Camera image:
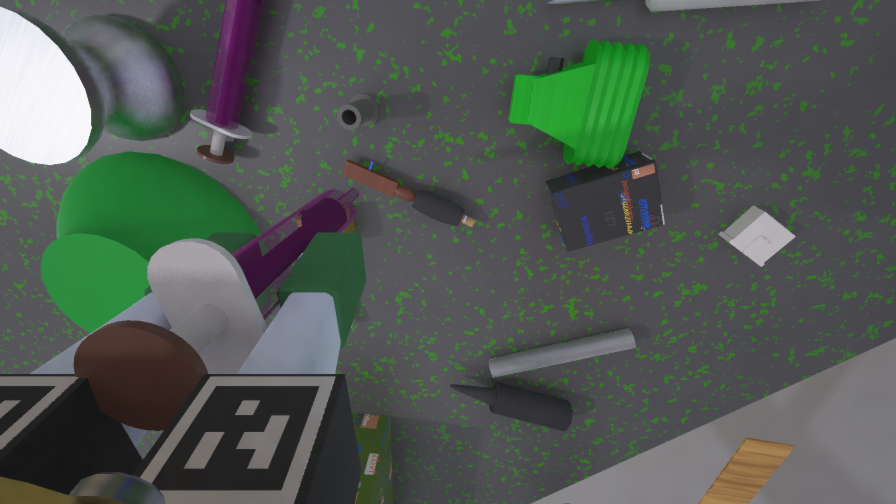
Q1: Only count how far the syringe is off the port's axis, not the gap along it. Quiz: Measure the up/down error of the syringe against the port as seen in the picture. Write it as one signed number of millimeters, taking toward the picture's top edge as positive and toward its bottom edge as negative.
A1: -24 mm
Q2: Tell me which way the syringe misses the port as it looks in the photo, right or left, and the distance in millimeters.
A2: Right, 5 millimeters
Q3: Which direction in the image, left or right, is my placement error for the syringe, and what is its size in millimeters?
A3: Right, 5 mm
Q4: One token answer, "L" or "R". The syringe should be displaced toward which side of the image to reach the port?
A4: L
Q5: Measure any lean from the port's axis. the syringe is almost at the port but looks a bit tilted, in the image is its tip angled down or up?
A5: its tip is angled down.
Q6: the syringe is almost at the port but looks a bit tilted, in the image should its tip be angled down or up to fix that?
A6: its tip should be angled up.
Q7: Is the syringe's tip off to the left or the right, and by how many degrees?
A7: The left, 3°
